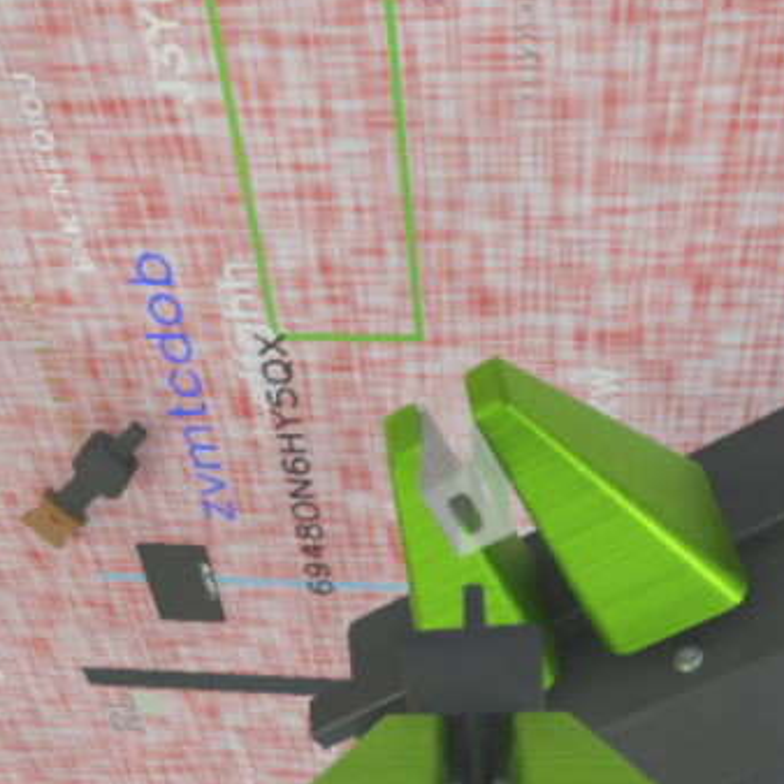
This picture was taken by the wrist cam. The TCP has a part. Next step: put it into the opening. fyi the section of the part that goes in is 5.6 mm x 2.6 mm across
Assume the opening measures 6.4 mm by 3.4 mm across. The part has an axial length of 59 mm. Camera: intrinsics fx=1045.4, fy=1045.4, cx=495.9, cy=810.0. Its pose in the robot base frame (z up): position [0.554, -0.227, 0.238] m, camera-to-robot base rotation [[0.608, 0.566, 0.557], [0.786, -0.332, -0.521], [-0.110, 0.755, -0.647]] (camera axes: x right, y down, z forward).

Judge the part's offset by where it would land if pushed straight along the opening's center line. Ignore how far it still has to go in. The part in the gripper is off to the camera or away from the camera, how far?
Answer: To the camera, 2.9 mm.

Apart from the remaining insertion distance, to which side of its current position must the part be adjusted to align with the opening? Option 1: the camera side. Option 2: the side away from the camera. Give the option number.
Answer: 2

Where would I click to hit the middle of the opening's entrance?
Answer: (466, 514)

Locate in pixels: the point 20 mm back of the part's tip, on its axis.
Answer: (476, 706)

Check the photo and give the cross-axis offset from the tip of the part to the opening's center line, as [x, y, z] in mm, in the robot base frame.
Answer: [1.8, -2.3, 0.4]

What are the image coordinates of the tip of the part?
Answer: (474, 603)

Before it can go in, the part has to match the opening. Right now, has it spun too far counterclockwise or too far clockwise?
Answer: clockwise

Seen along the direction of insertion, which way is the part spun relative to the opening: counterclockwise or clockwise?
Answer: It's spun clockwise.

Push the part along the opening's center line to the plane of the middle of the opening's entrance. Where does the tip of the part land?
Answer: (471, 495)

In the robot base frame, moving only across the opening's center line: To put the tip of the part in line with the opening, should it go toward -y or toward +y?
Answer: -y

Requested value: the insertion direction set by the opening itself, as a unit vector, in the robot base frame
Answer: [0.00, -0.18, -0.98]

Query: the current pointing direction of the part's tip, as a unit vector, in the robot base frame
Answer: [0.00, -0.17, -0.99]

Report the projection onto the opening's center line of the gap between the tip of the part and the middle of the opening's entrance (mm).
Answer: 27.7

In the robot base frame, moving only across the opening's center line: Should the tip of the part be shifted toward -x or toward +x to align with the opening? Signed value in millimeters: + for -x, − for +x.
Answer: -1.8

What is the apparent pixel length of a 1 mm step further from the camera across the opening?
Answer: 6.6
